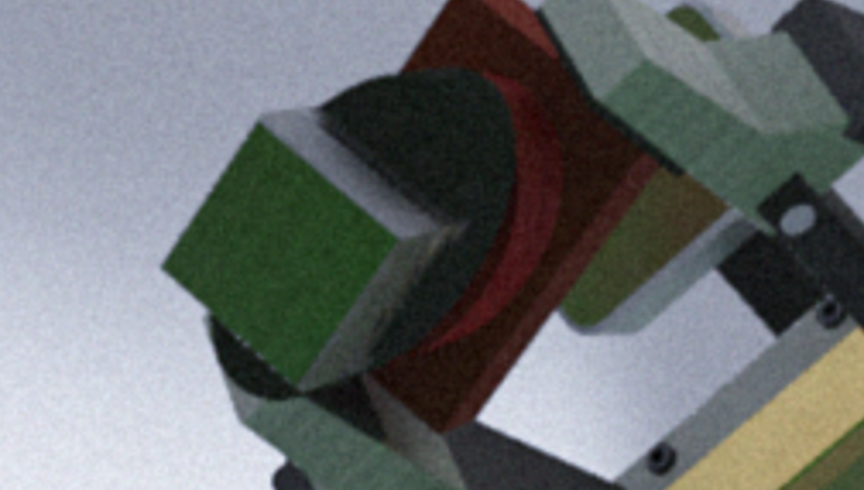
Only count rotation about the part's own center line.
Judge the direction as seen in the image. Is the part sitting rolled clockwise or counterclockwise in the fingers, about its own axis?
counterclockwise

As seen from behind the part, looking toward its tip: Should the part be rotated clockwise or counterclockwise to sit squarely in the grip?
counterclockwise

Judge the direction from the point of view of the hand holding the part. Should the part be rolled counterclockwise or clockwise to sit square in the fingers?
counterclockwise

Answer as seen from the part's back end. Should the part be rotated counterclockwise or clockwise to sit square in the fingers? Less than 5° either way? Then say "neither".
counterclockwise
